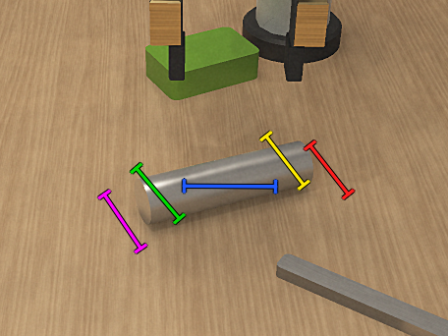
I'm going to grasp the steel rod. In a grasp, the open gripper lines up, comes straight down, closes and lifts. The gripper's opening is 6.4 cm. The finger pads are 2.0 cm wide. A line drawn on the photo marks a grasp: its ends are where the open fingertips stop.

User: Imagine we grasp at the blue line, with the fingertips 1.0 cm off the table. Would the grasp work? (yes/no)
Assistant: no
